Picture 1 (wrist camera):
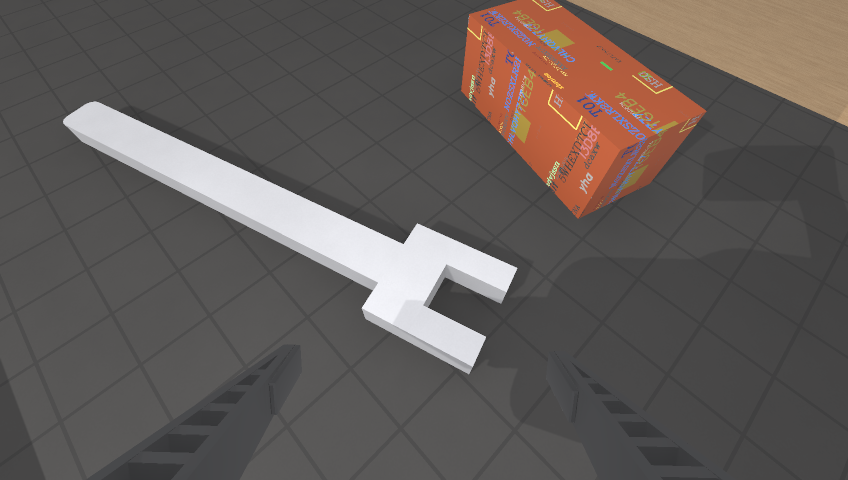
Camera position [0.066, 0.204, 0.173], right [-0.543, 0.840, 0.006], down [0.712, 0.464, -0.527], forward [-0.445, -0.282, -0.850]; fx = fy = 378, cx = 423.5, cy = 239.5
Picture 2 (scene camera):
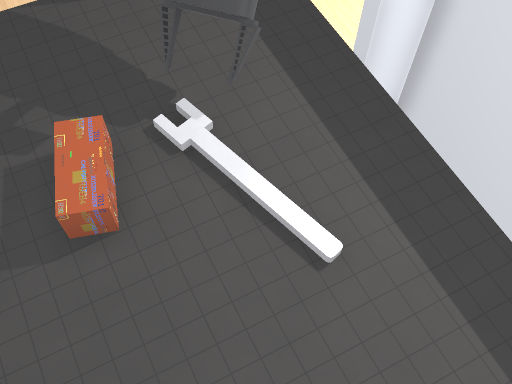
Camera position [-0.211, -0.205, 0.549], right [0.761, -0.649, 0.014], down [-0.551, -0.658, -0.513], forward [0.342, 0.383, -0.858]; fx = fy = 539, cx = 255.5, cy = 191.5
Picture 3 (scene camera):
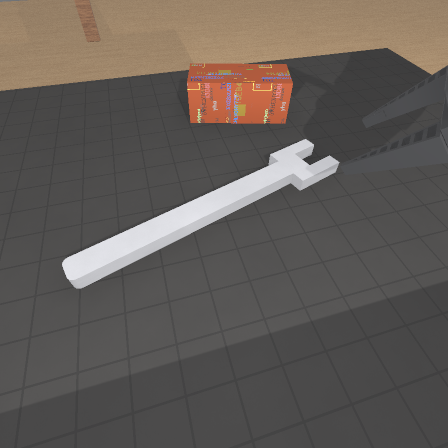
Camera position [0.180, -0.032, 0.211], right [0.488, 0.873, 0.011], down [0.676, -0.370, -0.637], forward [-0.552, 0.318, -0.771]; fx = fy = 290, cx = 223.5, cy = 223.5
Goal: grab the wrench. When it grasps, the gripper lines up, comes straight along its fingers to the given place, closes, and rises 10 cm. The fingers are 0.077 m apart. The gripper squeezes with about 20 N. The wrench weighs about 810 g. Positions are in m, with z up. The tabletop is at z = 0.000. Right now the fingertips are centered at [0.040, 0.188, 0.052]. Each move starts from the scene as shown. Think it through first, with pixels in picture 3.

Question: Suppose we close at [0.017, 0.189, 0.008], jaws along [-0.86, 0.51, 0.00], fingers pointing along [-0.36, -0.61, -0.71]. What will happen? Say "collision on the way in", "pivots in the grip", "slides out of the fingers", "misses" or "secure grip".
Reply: Open fingertips: [332, 191] and [318, 145]
Their height above the table: 0.008 m
Way in: clear.
The fingers overlap it by 0.013 m from their tips.
Width at the pads: 0.023 m
Once gripped, the pads press on it about 15° from head-on.
Weight: about 810 g
Center of mass: [228, 199]
That's more twist than the pads can resist.
Answer: pivots in the grip

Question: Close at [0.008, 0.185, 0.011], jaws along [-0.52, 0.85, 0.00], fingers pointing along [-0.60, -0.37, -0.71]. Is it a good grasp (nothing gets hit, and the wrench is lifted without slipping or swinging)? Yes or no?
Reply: Open fingertips: [306, 181] and [328, 143]
Their height above the table: 0.011 m
Way in: a finger hits the wrench at [305, 179].
Answer: No

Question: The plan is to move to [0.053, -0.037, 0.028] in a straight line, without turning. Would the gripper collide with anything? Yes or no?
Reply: Path of the gripper's tip: [354, 144] to [129, 269]
Height above the table: 0.052 m to 0.028 m
Nothing is in the way.
Answer: No
